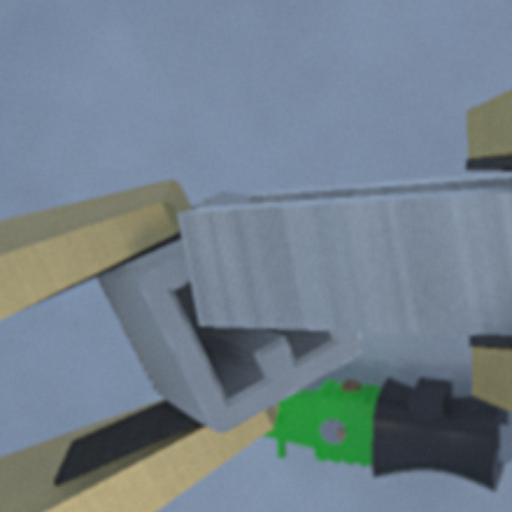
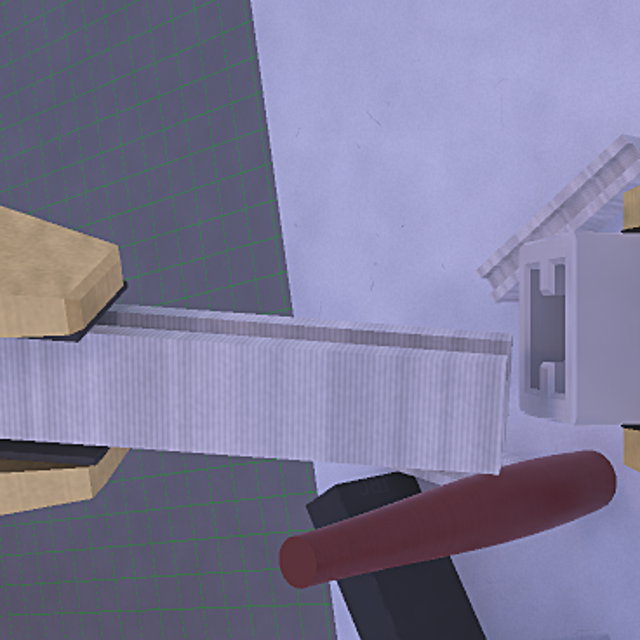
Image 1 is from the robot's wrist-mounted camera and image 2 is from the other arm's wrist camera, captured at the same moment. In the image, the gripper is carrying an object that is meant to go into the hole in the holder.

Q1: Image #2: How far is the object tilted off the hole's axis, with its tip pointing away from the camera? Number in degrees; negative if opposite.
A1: -18
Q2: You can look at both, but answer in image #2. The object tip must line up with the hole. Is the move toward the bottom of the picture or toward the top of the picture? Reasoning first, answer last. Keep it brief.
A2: Tip at [506, 401], hole at [543, 328]
Gap along the axis ≈ 4.7 mm
Pushed straight in, it lands at [544, 400]
Its miss has a component of 72.2 px toward the bottom of the picture
Scale that way ≈ 8.34 px/mm
Offset = 72.2 / 8.34 = 8.7 mm
So: up
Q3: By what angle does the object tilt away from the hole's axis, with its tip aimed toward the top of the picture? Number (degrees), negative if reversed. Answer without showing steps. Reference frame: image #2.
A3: -5
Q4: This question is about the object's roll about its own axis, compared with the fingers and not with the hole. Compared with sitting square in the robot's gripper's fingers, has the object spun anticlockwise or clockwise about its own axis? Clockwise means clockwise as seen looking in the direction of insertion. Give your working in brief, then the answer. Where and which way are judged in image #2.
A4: Across its tip, its midline runs from [503, 453] to [509, 348]
Square in the fingers, that would run from [504, 448] to [509, 352]
So it's rolled about 12° anticlockwise
So: anticlockwise
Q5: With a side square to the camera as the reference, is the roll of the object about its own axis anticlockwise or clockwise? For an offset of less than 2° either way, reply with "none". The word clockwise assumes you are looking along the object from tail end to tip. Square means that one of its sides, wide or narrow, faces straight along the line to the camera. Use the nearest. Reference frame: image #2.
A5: clockwise
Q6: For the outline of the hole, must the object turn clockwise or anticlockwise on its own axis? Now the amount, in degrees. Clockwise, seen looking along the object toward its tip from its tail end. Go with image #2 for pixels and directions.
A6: anticlockwise, 15°
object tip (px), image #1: [235, 256]
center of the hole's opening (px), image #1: [256, 316]
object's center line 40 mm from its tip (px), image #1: [470, 251]
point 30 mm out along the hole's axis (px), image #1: [342, 348]
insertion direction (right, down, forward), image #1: [-0.41, -0.06, 0.91]
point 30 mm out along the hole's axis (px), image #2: [287, 328]
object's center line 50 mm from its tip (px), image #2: [84, 370]
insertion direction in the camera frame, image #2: [0.94, 0.00, 0.34]
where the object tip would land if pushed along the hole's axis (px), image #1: [224, 254]
